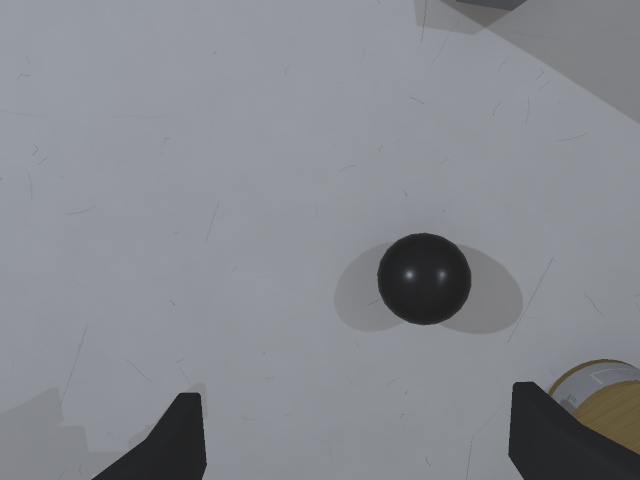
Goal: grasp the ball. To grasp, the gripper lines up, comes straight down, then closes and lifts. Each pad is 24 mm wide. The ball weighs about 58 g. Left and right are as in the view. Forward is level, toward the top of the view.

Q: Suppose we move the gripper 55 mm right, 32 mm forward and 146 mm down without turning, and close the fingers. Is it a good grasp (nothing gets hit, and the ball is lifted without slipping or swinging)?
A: No.

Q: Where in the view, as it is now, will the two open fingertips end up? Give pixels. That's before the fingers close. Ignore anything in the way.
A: (355, 227) and (499, 223)

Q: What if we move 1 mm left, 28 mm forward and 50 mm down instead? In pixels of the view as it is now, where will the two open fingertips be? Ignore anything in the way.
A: (230, 280) and (457, 274)

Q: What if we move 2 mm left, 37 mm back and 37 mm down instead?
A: (226, 458) and (452, 451)

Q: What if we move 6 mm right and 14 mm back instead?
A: (226, 474) and (525, 464)
